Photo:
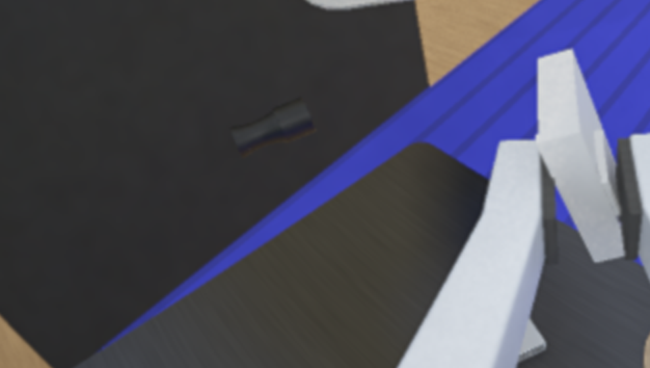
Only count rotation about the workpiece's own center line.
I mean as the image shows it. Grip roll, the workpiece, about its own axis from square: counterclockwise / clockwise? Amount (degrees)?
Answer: 17° counterclockwise

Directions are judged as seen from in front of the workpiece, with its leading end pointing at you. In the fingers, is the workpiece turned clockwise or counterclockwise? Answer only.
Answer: Clockwise

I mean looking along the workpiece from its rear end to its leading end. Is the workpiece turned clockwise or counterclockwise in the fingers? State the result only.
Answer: Counterclockwise

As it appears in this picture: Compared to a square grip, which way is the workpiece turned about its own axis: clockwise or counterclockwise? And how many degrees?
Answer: 17° counterclockwise
